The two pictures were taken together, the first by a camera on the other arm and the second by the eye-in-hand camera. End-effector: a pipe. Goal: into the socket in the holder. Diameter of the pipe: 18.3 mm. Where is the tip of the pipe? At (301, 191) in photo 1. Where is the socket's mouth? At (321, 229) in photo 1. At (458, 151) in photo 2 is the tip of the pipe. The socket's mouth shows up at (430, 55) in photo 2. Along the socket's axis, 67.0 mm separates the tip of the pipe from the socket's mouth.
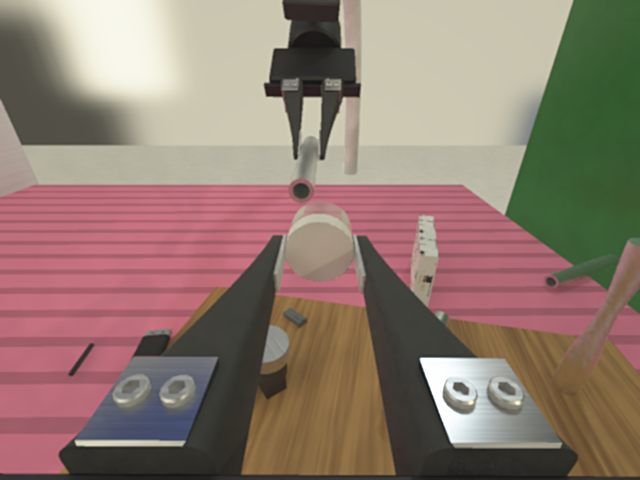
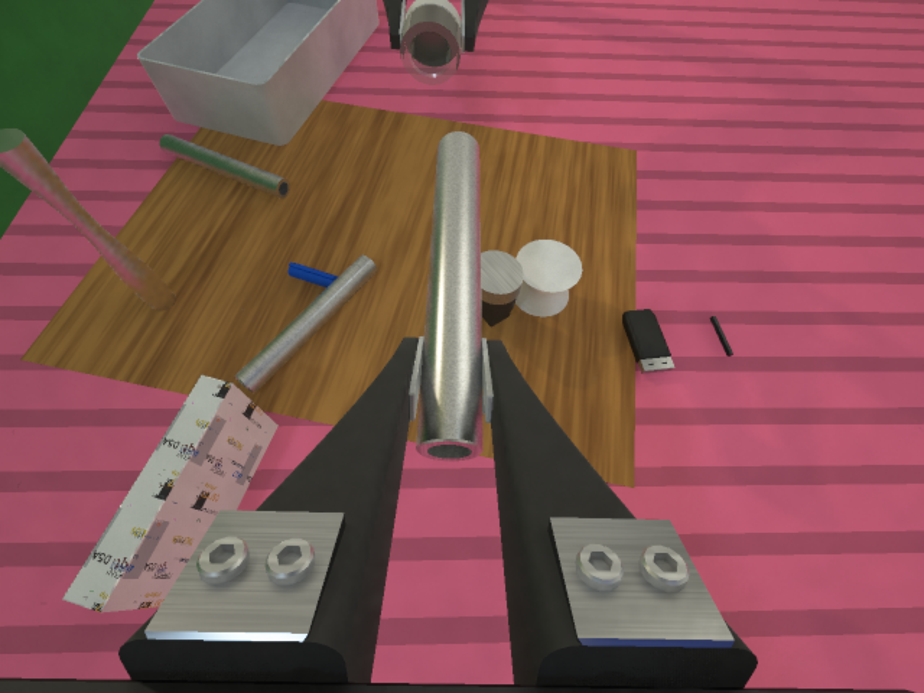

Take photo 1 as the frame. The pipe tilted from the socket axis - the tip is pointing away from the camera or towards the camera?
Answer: Away

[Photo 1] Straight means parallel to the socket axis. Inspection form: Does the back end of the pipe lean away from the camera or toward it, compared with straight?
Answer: The back end leans 4° toward the camera.

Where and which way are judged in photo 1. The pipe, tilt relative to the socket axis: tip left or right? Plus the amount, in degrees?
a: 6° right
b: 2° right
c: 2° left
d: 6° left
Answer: b

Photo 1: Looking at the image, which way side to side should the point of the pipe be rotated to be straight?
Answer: Left

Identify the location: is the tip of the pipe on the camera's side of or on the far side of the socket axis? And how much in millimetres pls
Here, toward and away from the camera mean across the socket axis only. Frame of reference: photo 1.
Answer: Far side, 4.6 mm

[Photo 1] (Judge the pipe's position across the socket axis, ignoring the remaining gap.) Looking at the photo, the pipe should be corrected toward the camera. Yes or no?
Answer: Yes

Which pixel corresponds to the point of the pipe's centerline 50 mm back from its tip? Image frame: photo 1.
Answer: (305, 168)

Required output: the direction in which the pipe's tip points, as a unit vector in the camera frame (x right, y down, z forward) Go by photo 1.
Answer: [-0.03, 0.52, -0.85]

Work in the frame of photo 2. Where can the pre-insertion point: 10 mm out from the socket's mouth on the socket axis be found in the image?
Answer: (428, 67)

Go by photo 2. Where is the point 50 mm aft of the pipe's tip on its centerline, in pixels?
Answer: (455, 234)

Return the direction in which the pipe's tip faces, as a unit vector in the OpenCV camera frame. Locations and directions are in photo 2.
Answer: [0.01, -0.85, 0.52]

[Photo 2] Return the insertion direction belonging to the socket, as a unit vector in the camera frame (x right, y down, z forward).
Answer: [0.04, -0.89, 0.45]

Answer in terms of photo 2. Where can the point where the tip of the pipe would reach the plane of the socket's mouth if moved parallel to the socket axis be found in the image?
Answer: (463, 59)

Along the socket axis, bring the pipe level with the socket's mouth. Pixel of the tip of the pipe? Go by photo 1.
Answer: (288, 231)
